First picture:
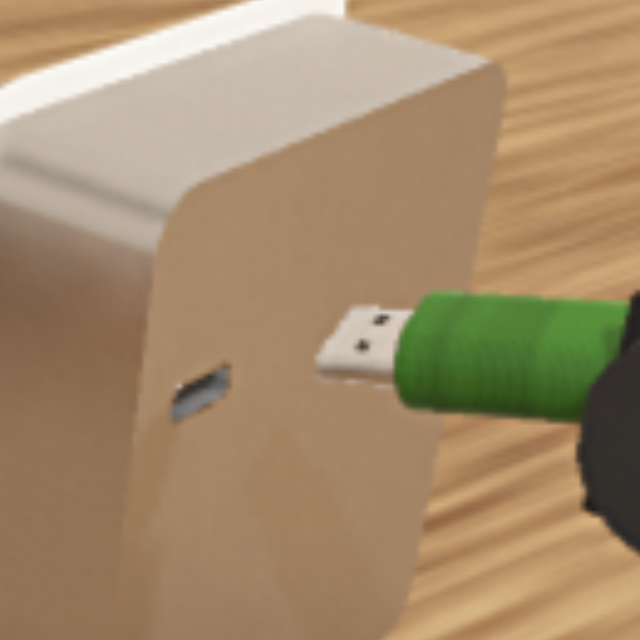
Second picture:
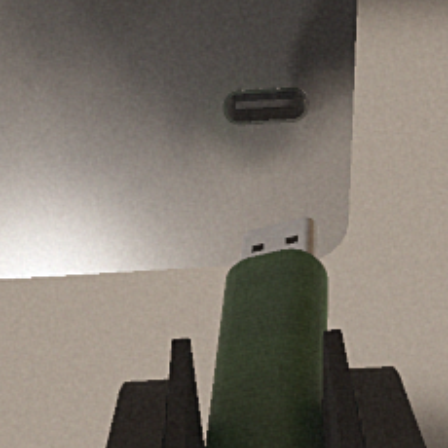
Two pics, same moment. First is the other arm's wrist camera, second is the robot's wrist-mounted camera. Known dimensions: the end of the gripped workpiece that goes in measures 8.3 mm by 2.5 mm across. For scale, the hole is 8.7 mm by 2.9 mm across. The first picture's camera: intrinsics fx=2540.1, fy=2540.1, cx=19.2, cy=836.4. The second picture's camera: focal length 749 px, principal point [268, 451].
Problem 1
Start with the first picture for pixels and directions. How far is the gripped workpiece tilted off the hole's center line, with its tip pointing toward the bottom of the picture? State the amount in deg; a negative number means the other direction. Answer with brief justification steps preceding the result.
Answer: Tip at [336, 343]
20 mm back along its center line: [578, 361]
If it were straight, that would be at [561, 424]
The difference has a component of 64.9 px toward the top of the picture
At about 13.6 px/mm, that's 64.9 / 13.6 = 4.8 mm
Its tail end leans asin(4.8 / 20) = 14° that way, so its tip points toward the bottom of the picture
Answer: 14
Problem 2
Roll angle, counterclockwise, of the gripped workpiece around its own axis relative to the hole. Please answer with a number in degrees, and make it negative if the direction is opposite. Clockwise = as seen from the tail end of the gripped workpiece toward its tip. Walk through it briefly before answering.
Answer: Across its tip, its midline runs from [333, 330] to [338, 356]
Matched to the hole, that would run from [335, 328] to [336, 358]
So it's rolled about 17° counterclockwise
Answer: 17
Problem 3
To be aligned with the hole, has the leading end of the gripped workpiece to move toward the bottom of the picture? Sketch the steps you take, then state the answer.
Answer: Tip at [336, 343], hole at [200, 393]
Gap along the axis ≈ 12.1 mm
Pushed straight in, it lands at [209, 298]
Its miss has a component of 92.3 px toward the top of the picture
Scale that way ≈ 12.37 px/mm
Offset = 92.3 / 12.37 = 7.5 mm
Answer: Yes
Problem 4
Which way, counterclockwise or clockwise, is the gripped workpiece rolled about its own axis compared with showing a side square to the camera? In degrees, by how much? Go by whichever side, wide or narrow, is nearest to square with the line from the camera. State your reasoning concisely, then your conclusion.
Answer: Across its tip, its midline runs from [333, 330] to [338, 356]
Square to the camera, that would run from [337, 327] to [334, 359]
So it's rolled about 35° counterclockwise
Answer: Counterclockwise, 35°
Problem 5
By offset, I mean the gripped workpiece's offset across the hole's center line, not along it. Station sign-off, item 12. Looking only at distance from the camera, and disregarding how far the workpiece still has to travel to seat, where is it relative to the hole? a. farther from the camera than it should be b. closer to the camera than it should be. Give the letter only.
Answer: b
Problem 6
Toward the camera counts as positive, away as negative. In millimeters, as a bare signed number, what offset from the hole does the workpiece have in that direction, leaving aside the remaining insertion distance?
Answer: 4.3
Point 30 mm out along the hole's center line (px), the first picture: [518, 513]
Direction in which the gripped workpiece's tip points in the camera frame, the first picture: [-0.85, -0.16, 0.49]
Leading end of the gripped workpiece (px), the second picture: [280, 231]
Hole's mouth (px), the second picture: [266, 106]
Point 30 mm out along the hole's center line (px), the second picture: [282, 240]
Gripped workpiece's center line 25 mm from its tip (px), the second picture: [266, 422]
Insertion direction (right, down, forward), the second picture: [-0.05, -0.69, 0.72]
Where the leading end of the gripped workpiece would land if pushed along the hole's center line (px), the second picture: [274, 181]
